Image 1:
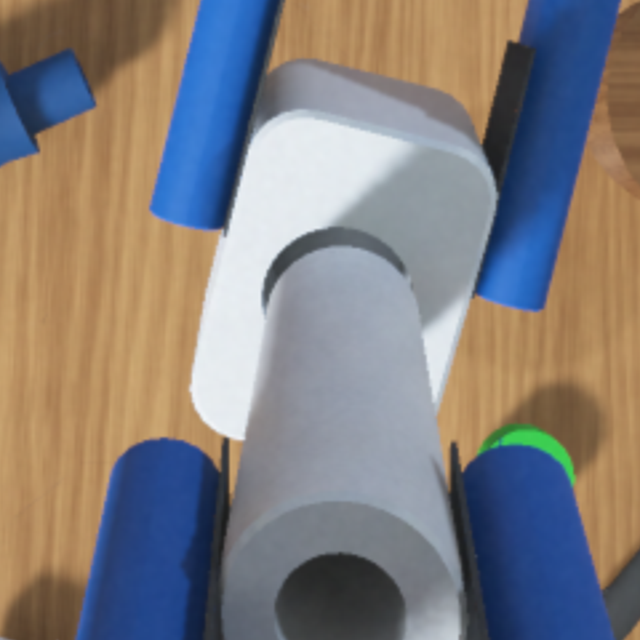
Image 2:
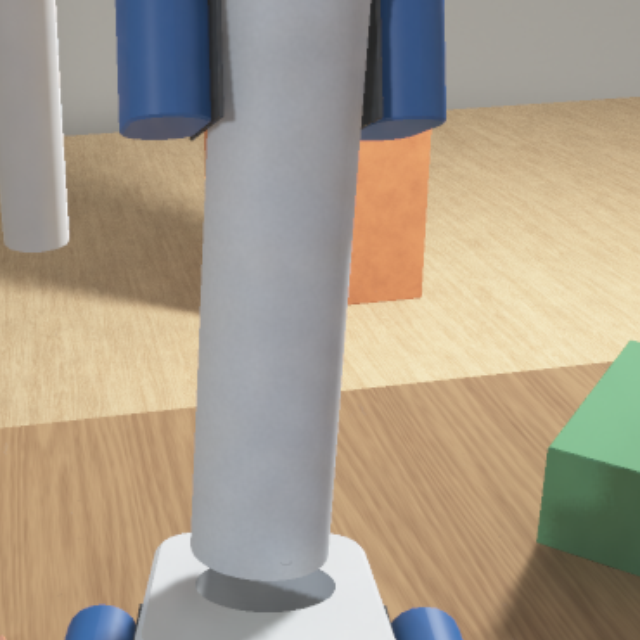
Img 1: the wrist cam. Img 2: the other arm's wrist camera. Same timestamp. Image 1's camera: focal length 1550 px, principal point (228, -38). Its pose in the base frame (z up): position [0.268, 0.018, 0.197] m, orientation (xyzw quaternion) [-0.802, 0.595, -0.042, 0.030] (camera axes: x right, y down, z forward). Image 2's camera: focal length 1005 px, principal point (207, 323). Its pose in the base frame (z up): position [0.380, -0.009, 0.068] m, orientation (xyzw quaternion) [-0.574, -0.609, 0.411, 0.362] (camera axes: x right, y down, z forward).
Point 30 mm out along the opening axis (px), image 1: (341, 389)
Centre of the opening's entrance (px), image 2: (265, 583)
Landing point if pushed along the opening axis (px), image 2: (259, 581)
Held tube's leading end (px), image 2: (259, 547)
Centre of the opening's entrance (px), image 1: (337, 299)
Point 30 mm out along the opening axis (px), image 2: (265, 400)
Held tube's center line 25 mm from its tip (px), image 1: (342, 378)
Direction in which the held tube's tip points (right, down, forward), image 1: [0.08, -0.06, 1.00]
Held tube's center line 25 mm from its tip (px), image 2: (267, 399)
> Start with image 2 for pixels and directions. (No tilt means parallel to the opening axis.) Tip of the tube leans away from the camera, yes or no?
Yes
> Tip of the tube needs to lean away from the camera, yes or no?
No
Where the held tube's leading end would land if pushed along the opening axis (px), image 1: (341, 306)
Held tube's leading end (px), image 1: (342, 322)
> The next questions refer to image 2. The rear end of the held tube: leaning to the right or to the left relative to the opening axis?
Right
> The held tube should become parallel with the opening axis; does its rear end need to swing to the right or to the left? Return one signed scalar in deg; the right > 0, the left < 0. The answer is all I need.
-3
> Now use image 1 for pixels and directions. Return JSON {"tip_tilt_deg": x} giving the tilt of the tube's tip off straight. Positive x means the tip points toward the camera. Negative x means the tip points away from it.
{"tip_tilt_deg": -7}
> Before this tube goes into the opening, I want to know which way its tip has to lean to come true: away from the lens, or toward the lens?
Toward the lens
